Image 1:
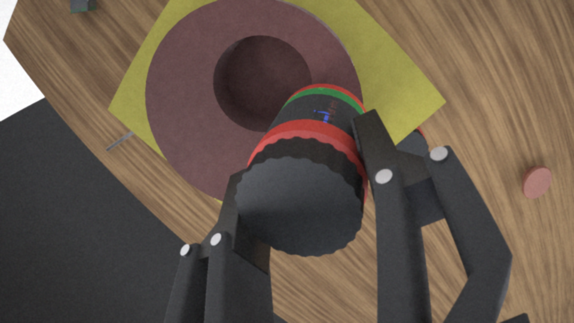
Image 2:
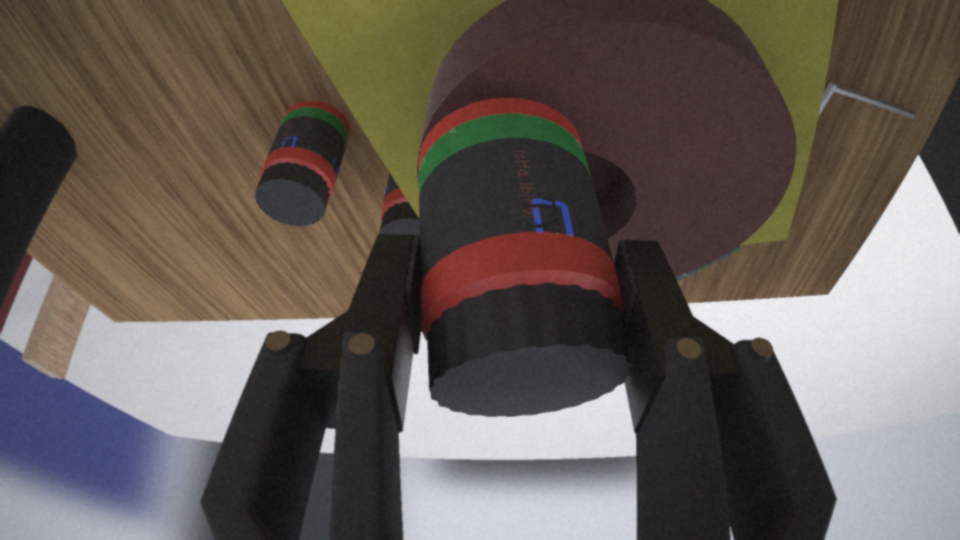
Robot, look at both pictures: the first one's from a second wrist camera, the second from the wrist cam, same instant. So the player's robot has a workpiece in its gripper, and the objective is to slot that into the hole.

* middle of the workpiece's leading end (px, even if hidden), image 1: (325, 125)
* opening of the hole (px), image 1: (261, 85)
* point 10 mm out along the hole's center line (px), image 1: (256, 91)
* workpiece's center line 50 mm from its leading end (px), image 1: (305, 187)
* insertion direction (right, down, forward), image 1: [0.13, -0.50, 0.86]
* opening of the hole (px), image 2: (558, 206)
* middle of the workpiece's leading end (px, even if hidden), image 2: (500, 156)
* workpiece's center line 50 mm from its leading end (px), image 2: (523, 326)
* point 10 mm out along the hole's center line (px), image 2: (560, 231)
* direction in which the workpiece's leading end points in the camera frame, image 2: [-0.08, -0.85, 0.52]
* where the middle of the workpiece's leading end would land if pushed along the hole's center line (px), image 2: (500, 133)
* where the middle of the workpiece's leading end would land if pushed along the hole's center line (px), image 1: (325, 118)
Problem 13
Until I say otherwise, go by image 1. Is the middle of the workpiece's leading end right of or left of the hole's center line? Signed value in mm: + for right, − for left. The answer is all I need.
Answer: +36
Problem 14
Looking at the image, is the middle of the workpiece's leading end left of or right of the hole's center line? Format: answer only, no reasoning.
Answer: right
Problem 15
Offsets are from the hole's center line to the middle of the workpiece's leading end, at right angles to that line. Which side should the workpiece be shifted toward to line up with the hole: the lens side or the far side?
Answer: the lens side
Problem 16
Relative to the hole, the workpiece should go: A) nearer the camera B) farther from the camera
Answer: A
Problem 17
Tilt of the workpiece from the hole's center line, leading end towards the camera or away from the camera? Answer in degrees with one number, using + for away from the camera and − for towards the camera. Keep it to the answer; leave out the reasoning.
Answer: -5
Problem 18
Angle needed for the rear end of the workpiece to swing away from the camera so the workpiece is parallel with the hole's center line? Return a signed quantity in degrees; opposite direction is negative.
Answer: -5
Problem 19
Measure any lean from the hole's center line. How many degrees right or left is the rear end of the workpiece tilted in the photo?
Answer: 5° left.
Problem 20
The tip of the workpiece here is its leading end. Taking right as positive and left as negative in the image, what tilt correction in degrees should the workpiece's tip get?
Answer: -5°
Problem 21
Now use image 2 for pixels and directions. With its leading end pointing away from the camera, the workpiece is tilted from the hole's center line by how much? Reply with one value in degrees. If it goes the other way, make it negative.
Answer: -1
